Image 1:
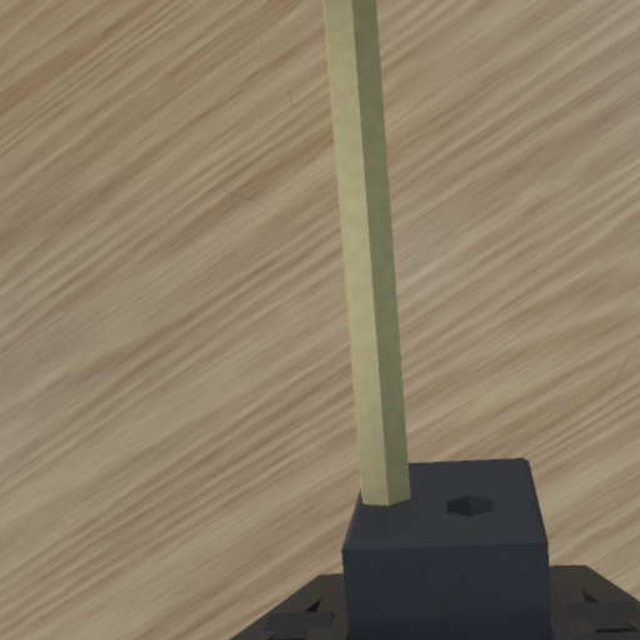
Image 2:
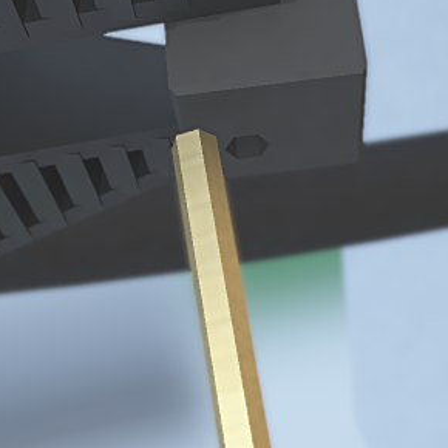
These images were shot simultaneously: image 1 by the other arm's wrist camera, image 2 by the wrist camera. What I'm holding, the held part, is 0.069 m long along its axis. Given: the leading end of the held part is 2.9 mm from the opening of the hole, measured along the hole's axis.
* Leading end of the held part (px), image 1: (385, 499)
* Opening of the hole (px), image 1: (469, 505)
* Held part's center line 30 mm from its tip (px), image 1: (358, 119)
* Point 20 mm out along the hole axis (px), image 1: (456, 277)
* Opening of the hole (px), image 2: (247, 147)
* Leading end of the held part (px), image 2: (193, 140)
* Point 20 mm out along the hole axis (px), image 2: (267, 332)
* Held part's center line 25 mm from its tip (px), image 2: (235, 393)
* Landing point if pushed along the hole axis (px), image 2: (191, 114)
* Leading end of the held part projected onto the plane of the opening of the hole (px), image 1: (388, 533)

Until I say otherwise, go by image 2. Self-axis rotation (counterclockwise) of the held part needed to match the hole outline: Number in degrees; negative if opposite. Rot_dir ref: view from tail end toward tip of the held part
-12

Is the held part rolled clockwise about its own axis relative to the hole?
No

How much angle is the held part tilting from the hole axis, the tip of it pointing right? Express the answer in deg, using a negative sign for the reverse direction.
-4

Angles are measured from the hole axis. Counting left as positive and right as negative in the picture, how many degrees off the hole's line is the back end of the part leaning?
-4°

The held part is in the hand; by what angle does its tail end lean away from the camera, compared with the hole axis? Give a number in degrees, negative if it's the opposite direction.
0

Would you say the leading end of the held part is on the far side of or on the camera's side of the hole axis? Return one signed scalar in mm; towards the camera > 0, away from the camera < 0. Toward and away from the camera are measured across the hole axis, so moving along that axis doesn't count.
6.4

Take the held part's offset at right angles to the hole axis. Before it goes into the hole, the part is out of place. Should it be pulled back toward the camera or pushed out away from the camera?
Pushed out

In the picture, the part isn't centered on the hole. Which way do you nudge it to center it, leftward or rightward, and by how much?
Rightward, 5.1 mm

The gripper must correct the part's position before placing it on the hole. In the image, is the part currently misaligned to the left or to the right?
To the left
